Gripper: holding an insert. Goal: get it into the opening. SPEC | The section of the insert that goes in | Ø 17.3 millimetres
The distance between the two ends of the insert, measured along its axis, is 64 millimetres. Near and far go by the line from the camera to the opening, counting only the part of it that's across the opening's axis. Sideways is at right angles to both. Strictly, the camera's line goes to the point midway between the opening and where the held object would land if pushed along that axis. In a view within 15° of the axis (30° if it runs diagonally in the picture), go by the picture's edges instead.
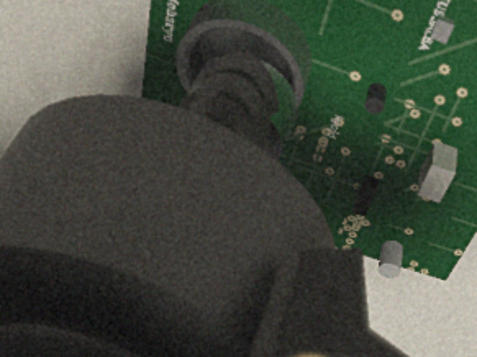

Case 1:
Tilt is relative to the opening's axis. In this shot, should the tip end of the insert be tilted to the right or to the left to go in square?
It should be tilted to the left.
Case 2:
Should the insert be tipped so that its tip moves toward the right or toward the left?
Its tip should move toward the left.
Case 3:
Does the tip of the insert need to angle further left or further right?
Further left
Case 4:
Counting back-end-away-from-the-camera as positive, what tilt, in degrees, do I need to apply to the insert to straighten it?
-4.8 degrees
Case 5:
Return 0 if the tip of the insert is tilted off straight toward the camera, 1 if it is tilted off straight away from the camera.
0
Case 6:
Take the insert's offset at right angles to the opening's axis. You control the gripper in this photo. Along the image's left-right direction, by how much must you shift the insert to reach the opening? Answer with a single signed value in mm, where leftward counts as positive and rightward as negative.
+2.6 mm
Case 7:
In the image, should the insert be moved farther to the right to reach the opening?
No
